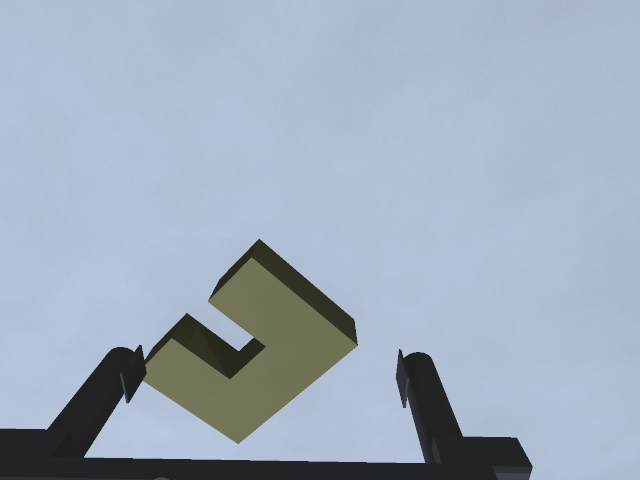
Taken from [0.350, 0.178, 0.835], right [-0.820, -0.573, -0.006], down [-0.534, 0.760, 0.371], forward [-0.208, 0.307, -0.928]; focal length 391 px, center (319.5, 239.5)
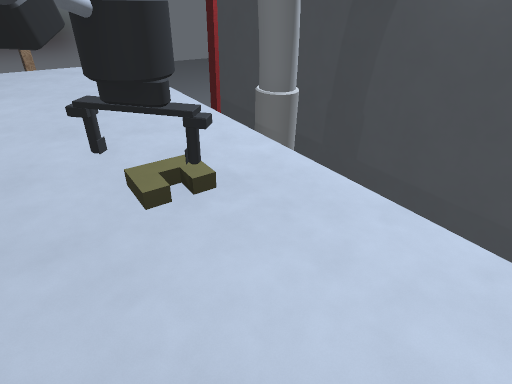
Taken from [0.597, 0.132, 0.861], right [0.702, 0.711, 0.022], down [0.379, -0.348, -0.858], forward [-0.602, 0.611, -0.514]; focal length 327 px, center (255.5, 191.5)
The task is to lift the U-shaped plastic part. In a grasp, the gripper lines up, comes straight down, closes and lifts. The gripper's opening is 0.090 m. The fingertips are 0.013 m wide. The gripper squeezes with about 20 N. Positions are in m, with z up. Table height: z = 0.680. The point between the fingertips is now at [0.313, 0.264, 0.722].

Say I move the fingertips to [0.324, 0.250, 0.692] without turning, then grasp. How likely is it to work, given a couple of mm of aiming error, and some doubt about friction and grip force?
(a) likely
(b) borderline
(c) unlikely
b

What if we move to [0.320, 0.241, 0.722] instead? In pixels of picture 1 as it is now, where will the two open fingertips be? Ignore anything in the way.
[153, 301] and [423, 306]

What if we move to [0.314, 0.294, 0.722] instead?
[107, 410] and [345, 414]
